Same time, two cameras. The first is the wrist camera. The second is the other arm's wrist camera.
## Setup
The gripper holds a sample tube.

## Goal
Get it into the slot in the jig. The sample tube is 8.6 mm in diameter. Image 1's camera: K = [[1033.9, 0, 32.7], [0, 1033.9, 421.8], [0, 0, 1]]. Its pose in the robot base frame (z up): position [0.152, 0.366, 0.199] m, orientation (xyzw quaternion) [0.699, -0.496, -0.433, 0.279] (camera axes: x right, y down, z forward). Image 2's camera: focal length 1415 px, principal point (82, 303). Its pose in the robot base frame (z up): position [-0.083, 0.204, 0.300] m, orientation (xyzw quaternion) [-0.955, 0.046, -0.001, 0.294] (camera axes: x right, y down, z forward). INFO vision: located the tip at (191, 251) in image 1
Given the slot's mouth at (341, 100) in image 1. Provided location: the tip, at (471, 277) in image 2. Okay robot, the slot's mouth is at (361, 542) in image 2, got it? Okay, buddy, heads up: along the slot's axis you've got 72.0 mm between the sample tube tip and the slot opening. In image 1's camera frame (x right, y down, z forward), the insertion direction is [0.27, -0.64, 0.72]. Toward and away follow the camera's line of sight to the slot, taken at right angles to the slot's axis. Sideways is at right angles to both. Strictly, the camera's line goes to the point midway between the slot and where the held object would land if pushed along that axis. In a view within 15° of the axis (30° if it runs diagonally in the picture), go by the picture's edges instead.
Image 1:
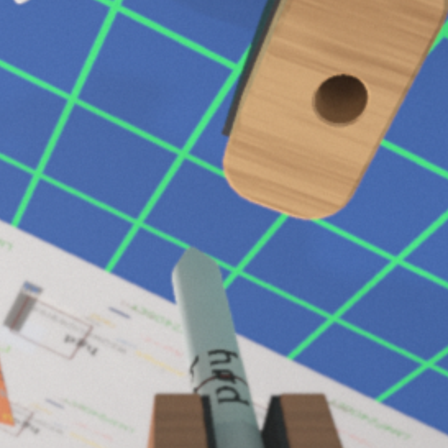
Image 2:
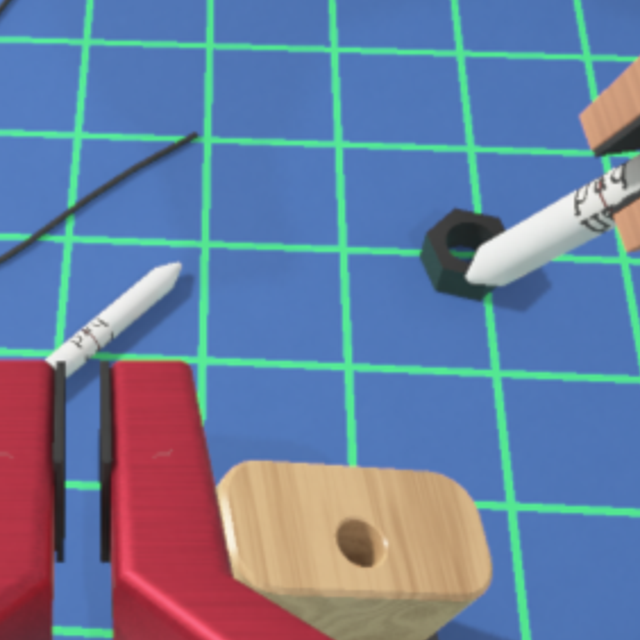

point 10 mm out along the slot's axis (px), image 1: (338, 118)
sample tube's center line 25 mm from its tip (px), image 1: (208, 332)
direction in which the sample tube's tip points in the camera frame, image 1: [0.00, -0.66, 0.75]
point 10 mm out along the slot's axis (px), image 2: (381, 522)
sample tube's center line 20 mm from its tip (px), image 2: (537, 241)
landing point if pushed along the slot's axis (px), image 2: (318, 454)
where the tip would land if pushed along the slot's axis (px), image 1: (240, 92)

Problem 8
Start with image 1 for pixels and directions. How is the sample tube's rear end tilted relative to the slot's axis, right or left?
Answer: right

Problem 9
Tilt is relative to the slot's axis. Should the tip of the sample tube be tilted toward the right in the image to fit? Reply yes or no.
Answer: yes

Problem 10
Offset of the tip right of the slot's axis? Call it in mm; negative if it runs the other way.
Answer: -23.0

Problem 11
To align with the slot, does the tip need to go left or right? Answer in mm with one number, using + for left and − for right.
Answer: -23.0

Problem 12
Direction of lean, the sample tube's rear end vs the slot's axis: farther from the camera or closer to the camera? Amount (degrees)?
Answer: 1° closer

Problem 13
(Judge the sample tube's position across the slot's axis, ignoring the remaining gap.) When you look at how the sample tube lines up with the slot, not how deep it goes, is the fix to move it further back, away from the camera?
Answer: No

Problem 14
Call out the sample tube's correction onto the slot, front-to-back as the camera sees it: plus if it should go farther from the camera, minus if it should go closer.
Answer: -1.9 mm
